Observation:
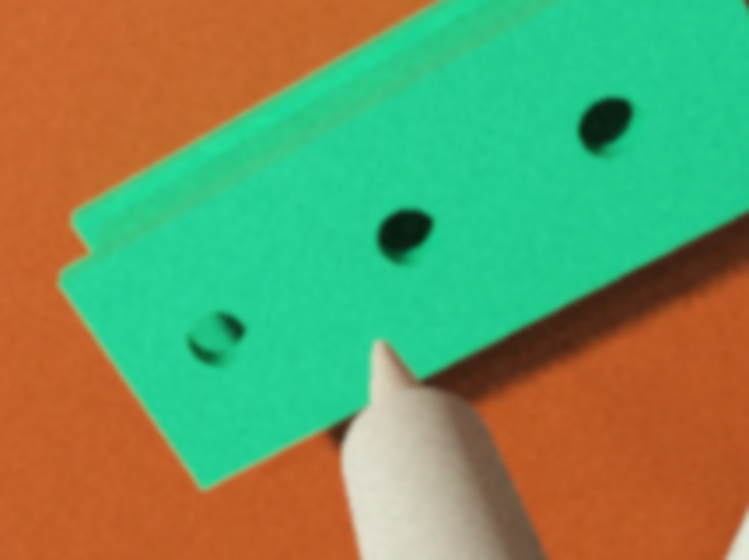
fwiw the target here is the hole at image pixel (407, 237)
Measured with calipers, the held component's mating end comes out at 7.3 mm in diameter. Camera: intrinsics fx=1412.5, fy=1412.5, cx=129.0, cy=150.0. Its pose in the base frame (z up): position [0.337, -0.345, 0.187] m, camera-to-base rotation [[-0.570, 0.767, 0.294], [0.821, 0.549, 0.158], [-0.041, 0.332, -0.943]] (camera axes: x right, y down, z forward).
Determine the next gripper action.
Swing the held component's tail end 5° away from the viewer, pivoting on its leading end. Shift the held component 6 mm to the right and 12 mm away from the viewer. Then slide it straight in.
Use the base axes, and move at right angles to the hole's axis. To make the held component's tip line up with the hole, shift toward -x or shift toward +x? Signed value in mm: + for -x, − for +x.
-2
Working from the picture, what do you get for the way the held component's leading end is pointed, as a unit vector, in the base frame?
[0.07, 0.05, -1.00]
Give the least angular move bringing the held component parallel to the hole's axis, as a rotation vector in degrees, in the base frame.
[-3, 4, 0]
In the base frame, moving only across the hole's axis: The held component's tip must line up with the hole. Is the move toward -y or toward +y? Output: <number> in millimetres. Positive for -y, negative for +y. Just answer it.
-14
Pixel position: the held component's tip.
(382, 348)
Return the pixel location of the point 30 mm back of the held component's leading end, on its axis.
(438, 516)
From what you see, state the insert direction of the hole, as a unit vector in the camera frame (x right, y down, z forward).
[0.04, -0.33, 0.94]
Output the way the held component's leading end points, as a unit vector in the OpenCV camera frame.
[0.05, -0.25, 0.97]
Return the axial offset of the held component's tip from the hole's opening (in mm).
49 mm
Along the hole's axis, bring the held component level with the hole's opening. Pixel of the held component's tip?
(330, 162)
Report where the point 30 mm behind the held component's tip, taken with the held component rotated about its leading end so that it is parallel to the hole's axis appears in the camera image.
(438, 550)
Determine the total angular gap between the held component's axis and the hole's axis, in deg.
5°
